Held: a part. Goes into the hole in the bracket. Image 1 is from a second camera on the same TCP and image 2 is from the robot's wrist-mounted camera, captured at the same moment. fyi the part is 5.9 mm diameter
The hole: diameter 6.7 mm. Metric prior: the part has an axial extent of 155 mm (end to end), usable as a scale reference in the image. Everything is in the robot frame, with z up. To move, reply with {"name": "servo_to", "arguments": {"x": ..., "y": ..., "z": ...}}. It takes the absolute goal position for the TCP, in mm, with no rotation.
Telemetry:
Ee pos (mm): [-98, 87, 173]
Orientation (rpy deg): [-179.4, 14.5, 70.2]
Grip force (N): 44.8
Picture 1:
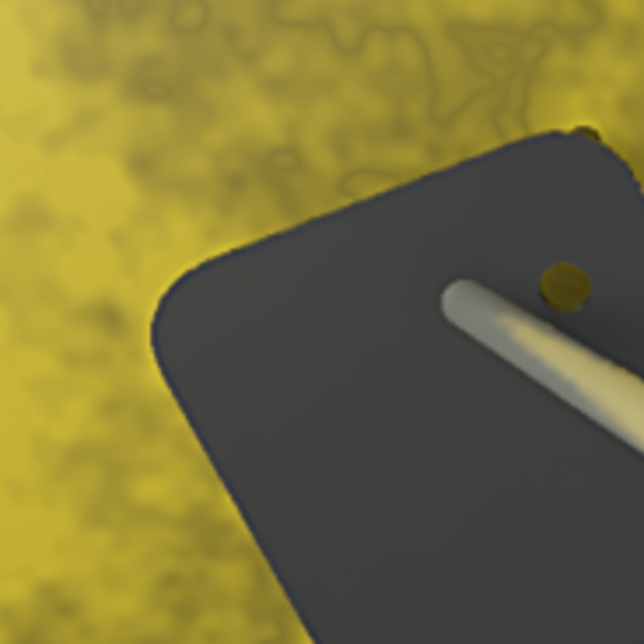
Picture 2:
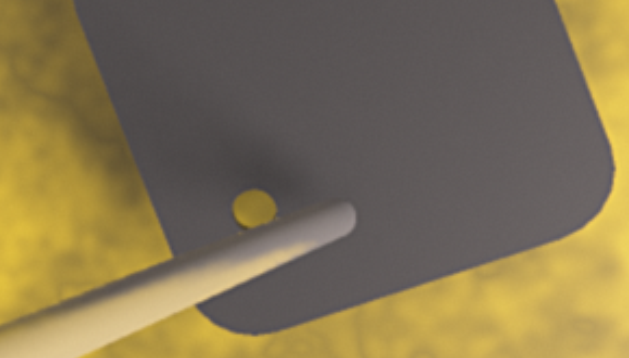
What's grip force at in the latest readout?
44.8 N
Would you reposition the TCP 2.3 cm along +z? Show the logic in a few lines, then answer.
Now at [-98, 87, 173]
Move by [0, 0, 23]
x: -98 + 0 = -98
y: 87 + 0 = 87
z: 173 + 23 = 196
Answer: {"name": "servo_to", "arguments": {"x": -98, "y": 87, "z": 196}}
